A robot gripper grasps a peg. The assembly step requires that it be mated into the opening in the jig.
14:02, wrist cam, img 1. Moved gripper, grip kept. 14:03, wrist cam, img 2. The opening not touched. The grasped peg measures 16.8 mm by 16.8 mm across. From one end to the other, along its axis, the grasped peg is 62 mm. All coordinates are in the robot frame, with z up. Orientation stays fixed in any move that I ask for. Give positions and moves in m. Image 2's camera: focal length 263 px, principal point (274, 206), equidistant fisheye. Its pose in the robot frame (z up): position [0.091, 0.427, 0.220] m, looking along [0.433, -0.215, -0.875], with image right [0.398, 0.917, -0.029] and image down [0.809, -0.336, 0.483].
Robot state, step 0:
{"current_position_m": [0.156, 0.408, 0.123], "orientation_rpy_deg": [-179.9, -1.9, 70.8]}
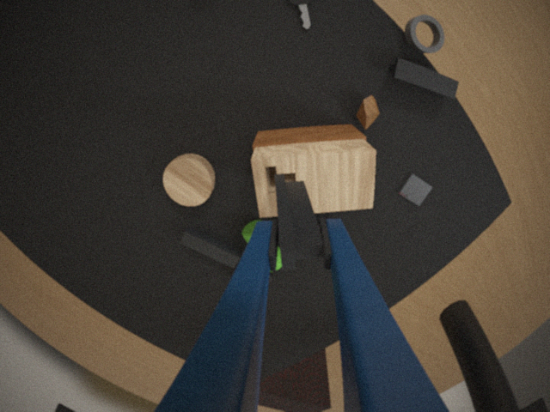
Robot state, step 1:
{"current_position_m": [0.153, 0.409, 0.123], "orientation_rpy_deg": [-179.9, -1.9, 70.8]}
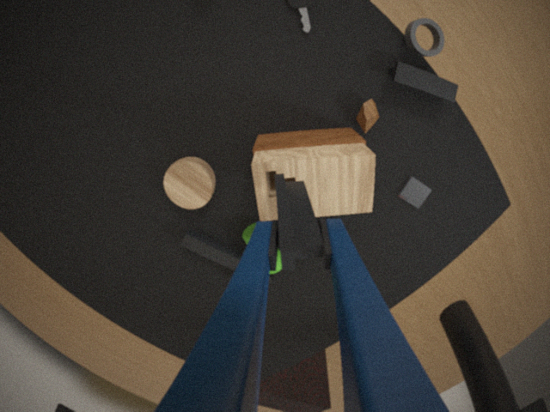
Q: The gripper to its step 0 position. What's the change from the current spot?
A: [0.003, -0.001, 0.000]
